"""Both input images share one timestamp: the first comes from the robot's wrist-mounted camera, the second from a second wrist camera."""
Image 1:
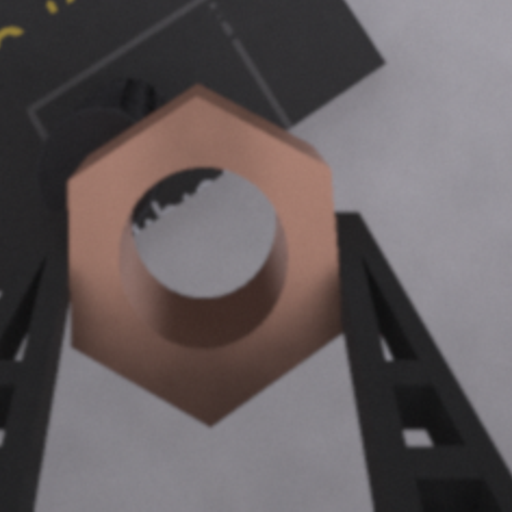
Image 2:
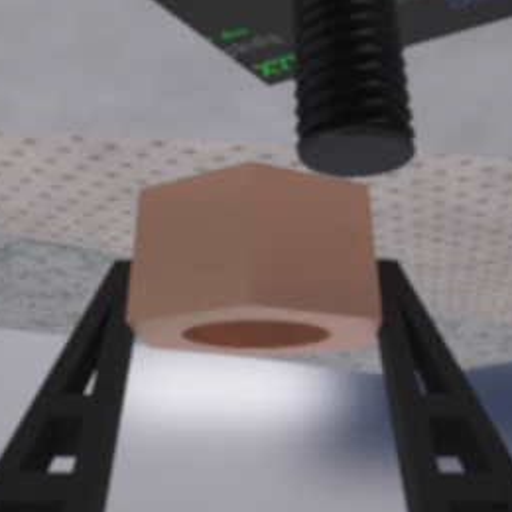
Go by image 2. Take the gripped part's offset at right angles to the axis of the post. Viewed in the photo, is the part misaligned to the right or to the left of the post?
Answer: Left

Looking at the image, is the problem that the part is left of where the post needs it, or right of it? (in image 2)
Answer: It's left of it.
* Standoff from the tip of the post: 11.5 mm
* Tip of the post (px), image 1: (97, 172)

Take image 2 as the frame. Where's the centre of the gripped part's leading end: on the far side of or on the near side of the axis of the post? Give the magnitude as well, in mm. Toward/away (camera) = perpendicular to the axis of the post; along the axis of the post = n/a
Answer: 6.8 mm to the near side

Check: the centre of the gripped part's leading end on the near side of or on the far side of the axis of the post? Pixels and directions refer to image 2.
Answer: Near side
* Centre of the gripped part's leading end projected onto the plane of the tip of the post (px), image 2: (256, 145)
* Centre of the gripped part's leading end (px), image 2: (256, 207)
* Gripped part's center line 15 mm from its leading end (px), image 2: (256, 299)
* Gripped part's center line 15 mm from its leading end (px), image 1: (203, 245)
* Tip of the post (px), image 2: (356, 157)
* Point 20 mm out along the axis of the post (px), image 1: (81, 196)
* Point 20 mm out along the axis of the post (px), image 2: (365, 266)

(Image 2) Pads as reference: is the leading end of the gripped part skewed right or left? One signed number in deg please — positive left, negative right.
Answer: 0
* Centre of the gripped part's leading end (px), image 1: (203, 219)

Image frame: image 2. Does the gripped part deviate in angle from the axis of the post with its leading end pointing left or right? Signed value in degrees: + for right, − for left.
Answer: 0
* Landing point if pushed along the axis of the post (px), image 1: (203, 203)
